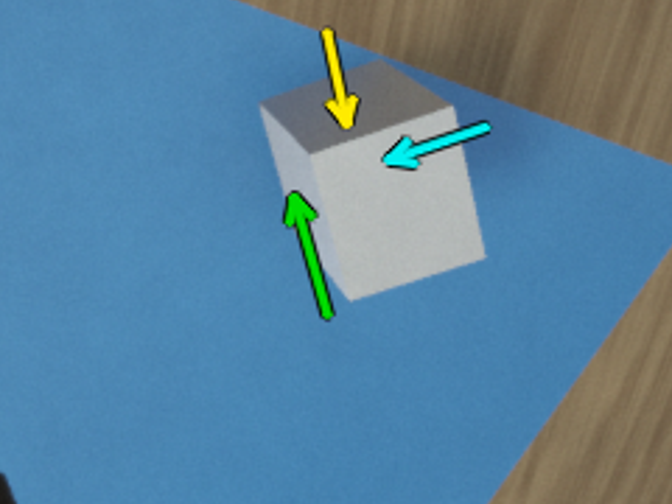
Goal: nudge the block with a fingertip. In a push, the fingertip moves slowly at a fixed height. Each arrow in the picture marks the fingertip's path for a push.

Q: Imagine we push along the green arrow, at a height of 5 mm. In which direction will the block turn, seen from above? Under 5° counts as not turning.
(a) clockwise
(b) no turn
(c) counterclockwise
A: a
